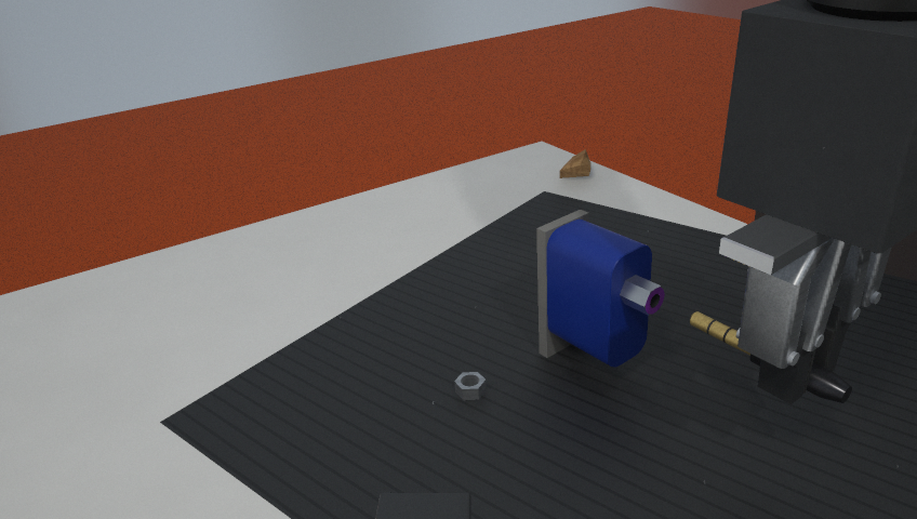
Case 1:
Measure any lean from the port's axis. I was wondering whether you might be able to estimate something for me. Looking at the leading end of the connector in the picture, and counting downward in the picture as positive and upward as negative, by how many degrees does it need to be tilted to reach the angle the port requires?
+2°
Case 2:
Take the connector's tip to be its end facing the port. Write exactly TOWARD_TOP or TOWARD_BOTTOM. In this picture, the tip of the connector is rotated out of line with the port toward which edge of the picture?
TOWARD_TOP
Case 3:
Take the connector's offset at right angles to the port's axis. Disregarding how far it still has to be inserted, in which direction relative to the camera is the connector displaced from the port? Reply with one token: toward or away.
away
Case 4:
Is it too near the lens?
No
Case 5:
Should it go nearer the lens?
Yes
